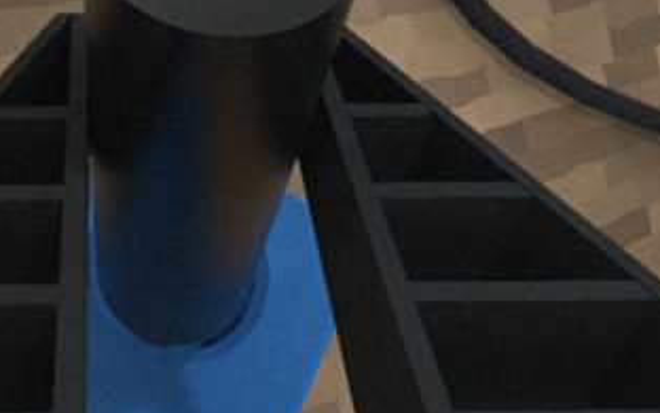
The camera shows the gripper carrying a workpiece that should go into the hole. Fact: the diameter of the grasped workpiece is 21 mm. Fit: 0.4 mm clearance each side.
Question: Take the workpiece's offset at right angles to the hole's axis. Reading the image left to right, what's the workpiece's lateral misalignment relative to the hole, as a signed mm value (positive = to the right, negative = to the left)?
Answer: -2 mm

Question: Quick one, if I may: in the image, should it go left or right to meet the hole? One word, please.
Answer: right

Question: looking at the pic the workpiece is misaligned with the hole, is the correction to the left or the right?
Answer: to the right

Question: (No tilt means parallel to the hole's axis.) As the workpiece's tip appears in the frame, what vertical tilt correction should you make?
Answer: Tip tilted up

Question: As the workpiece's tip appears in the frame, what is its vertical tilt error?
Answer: Tip tilted down

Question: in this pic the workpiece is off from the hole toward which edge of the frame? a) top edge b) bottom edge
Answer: b

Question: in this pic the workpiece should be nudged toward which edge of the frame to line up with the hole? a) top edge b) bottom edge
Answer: a

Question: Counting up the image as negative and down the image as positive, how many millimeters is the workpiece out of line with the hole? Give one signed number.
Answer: +1 mm
